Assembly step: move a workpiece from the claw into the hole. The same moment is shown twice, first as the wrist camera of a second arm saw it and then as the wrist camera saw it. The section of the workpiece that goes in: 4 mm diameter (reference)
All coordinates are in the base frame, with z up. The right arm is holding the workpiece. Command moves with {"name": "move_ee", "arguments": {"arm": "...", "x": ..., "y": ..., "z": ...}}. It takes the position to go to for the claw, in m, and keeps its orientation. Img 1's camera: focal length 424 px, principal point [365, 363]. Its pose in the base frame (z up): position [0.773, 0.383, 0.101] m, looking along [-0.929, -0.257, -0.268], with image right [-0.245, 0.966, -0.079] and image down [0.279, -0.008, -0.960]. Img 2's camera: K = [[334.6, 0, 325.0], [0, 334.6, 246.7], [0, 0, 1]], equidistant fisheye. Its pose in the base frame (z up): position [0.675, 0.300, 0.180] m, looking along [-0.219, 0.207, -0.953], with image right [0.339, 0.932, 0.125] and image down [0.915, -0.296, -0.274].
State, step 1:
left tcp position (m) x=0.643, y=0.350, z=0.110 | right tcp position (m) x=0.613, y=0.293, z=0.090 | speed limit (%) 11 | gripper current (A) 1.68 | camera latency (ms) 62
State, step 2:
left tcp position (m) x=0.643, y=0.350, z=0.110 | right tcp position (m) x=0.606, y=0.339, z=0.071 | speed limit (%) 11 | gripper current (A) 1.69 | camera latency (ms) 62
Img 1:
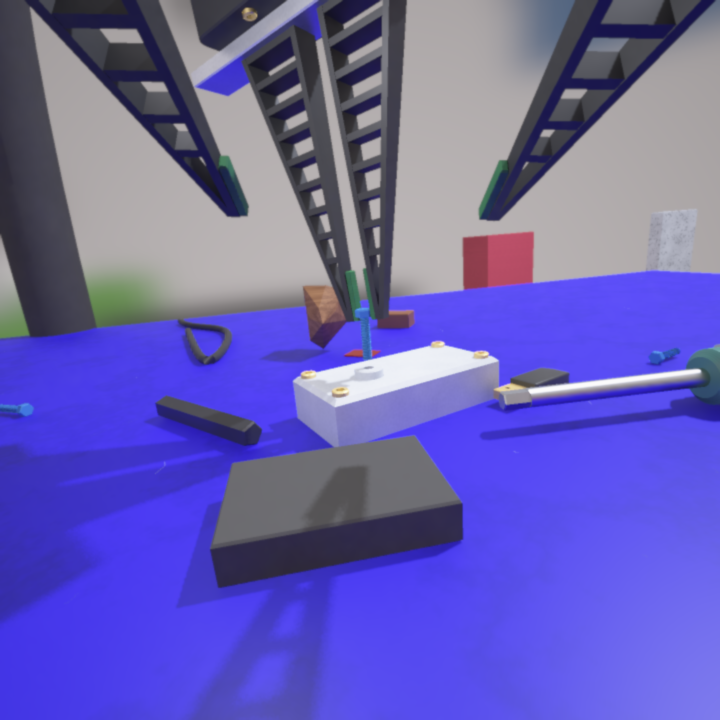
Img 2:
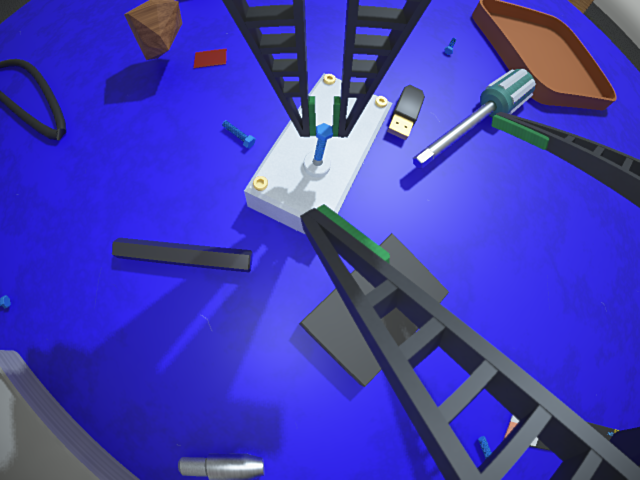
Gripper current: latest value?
1.69 A

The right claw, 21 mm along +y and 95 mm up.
{"name": "move_ee", "arguments": {"arm": "right", "x": 0.606, "y": 0.360, "z": 0.166}}
